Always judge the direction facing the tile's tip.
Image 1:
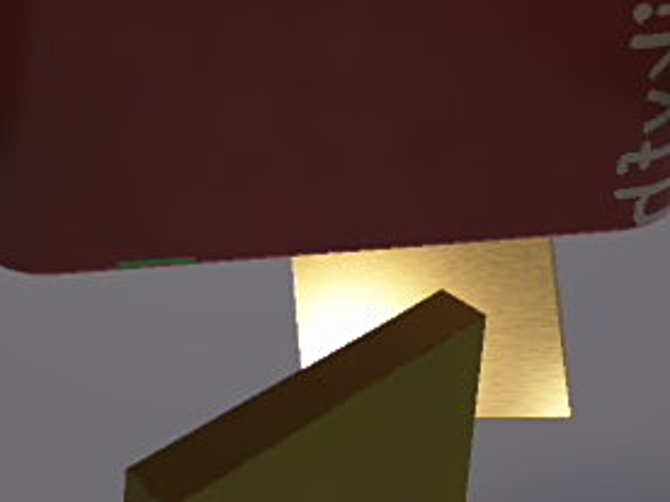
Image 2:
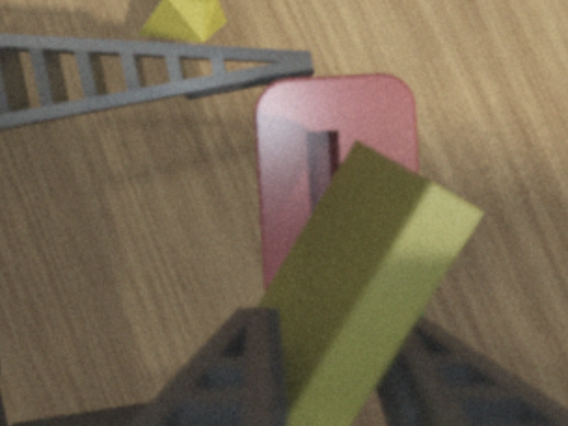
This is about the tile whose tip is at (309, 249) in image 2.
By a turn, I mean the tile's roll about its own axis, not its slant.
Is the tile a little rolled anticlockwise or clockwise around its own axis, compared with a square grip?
anticlockwise
